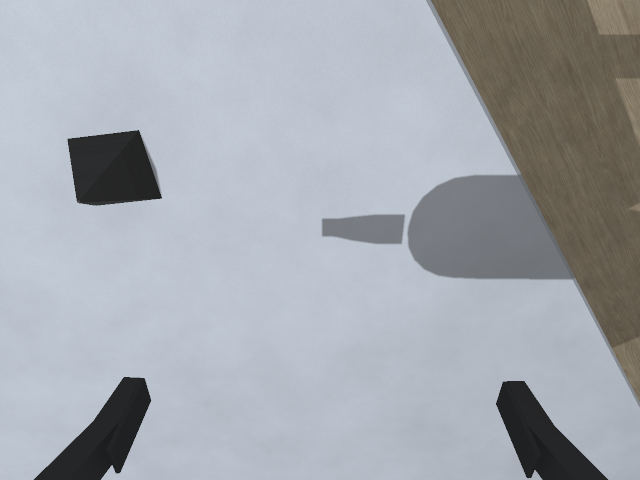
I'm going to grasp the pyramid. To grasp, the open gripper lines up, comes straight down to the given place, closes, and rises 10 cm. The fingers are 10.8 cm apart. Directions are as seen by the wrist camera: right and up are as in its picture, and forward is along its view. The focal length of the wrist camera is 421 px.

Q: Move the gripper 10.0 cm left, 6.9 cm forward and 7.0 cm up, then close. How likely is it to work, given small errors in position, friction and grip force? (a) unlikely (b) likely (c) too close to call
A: b
